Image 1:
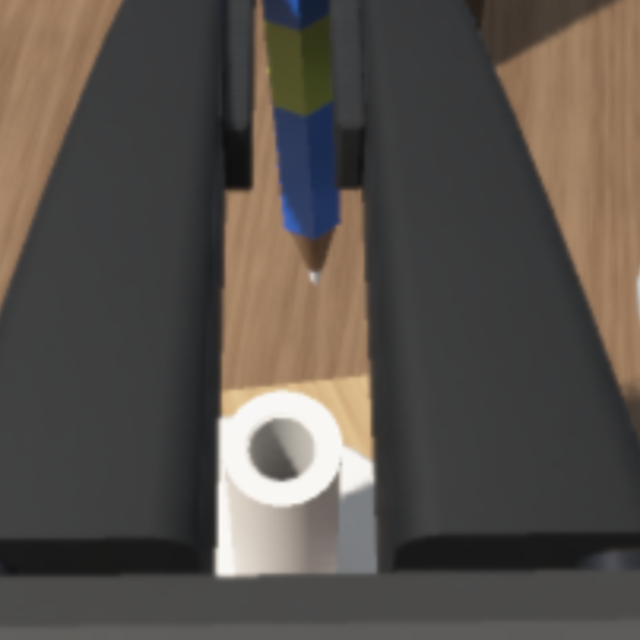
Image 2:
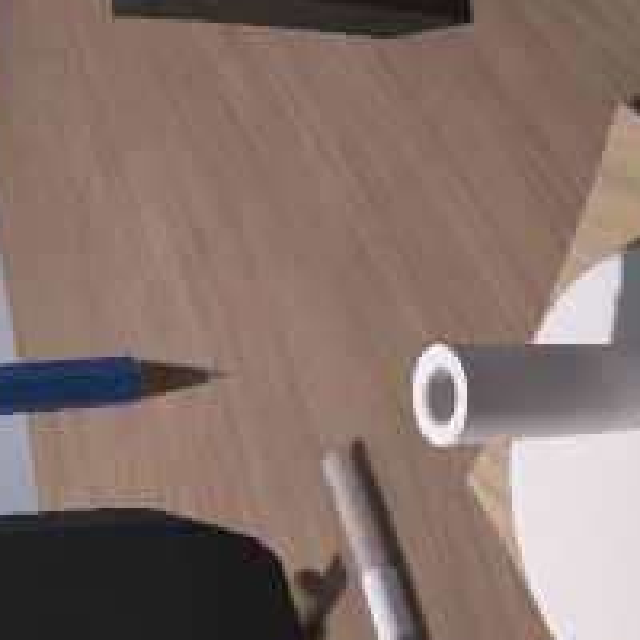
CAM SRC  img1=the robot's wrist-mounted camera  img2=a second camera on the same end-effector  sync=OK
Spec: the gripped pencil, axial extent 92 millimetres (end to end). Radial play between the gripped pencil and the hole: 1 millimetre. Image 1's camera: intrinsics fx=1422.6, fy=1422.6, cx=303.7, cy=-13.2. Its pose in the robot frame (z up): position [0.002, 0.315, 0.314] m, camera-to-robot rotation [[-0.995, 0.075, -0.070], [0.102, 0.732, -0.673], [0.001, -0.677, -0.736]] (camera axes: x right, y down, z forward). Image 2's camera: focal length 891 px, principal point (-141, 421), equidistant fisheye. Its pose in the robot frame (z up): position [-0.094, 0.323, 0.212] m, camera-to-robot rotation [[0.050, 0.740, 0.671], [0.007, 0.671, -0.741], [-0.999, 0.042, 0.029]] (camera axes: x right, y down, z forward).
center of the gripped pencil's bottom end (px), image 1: (316, 280)
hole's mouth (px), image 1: (282, 446)
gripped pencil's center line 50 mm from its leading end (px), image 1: (296, 13)
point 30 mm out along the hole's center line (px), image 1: (280, 345)
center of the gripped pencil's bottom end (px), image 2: (226, 374)
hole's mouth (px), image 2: (439, 395)
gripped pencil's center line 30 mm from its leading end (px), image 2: (39, 387)
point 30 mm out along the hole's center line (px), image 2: (293, 401)
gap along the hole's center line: 42.8 mm
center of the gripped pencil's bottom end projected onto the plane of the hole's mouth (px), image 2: (444, 368)
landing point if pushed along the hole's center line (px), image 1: (314, 434)

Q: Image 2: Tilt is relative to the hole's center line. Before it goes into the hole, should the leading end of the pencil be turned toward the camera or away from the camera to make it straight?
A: away

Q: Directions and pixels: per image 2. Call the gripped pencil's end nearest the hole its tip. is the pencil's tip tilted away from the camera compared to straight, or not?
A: no

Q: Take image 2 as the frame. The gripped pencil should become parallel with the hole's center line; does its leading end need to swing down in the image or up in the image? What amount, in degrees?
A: down, 2°

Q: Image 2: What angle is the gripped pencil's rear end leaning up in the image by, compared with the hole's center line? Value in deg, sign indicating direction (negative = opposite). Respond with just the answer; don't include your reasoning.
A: -2

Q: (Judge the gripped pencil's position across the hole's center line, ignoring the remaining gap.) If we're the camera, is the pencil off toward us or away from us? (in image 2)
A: toward us

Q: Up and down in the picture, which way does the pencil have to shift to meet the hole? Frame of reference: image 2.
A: Down

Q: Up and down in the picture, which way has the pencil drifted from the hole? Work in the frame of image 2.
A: Up

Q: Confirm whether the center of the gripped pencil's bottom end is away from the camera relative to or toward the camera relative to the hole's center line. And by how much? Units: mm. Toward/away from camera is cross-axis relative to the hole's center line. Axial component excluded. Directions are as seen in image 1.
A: away, 1.9 mm
